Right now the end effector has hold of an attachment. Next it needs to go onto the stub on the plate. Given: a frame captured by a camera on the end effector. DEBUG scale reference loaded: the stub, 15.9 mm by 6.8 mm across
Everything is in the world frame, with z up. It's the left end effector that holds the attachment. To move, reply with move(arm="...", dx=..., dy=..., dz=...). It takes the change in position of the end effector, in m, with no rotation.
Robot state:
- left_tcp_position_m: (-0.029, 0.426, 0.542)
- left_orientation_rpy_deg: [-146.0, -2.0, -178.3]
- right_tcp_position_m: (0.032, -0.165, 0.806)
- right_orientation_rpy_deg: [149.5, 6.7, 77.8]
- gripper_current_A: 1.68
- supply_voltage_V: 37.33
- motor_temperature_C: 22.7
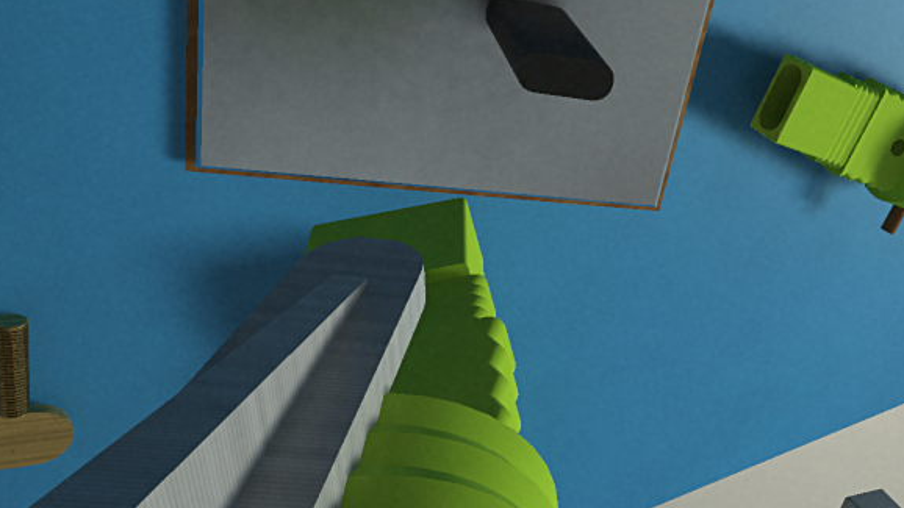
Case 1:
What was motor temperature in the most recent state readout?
22.7 C
